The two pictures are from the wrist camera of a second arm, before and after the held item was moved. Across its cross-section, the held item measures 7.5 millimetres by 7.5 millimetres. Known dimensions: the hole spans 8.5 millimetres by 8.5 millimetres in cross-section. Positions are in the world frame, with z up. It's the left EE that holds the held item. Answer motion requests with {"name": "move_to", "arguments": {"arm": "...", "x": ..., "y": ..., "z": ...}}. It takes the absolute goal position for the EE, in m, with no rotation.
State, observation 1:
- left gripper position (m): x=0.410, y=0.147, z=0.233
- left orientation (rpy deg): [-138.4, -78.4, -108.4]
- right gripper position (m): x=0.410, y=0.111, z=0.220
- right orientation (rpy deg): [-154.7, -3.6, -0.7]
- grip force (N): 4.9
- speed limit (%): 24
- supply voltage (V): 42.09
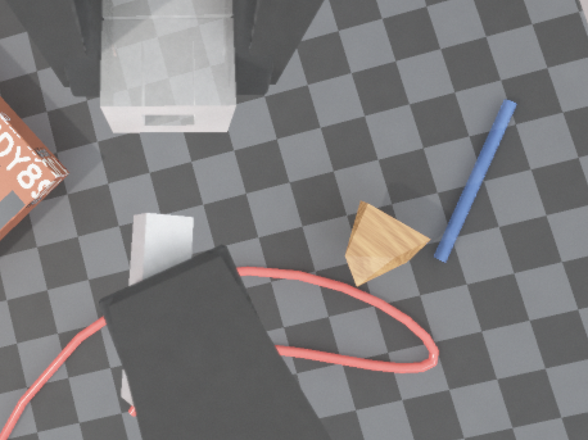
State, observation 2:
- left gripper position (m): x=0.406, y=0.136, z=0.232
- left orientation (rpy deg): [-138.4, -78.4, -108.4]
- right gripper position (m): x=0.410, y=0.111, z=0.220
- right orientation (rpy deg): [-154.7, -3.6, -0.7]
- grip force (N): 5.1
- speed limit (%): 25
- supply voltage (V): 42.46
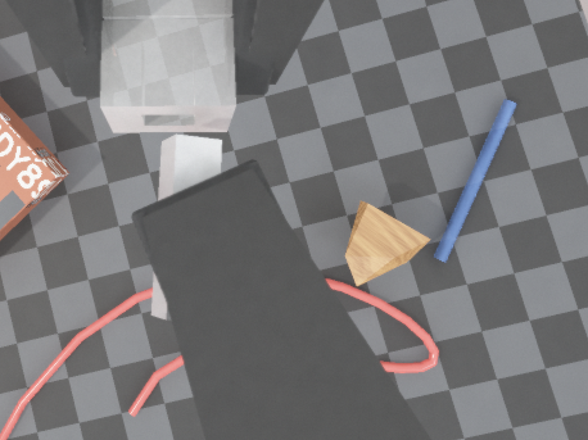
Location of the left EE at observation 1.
x=0.410, y=0.147, z=0.233

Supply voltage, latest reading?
42.46 V
